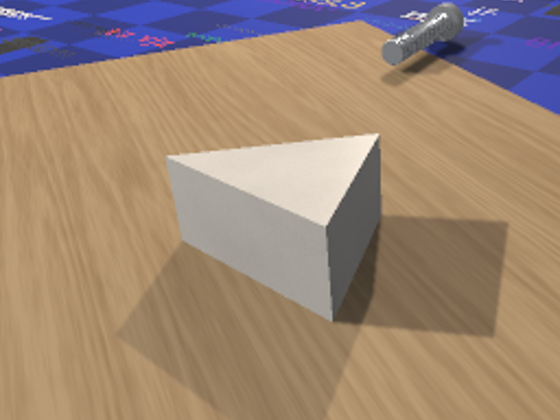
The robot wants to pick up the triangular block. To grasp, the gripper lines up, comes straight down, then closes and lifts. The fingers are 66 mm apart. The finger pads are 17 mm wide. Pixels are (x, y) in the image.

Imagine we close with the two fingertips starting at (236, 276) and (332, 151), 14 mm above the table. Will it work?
Yes.
